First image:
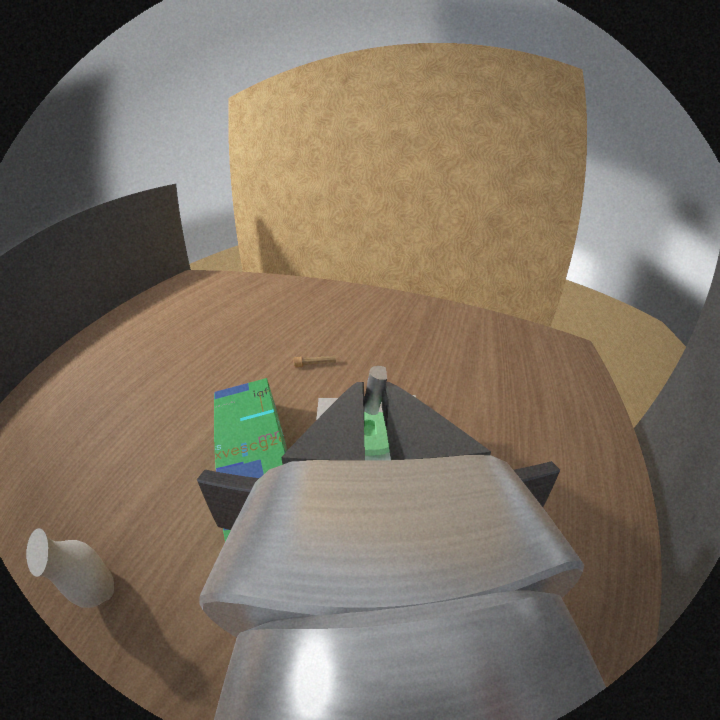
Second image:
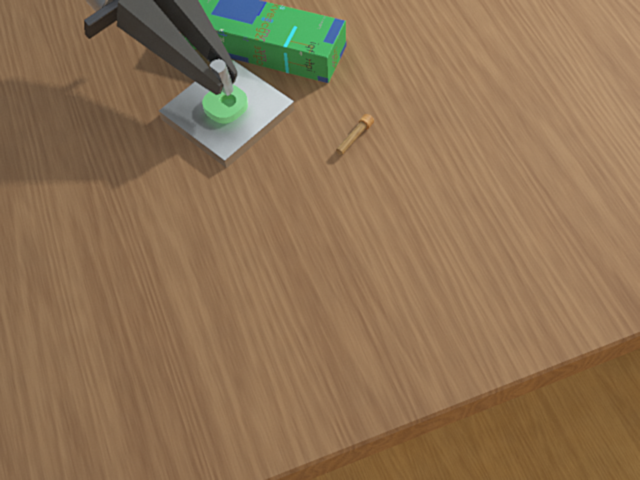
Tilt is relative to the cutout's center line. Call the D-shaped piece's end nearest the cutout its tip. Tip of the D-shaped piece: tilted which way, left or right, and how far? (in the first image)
7° to the left
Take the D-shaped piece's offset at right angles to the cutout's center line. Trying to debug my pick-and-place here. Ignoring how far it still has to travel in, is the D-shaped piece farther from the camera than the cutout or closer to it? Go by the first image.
Farther
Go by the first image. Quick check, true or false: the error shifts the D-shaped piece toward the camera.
False
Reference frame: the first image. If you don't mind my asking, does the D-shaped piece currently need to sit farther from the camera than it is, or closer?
closer
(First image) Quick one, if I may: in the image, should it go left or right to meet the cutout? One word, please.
left
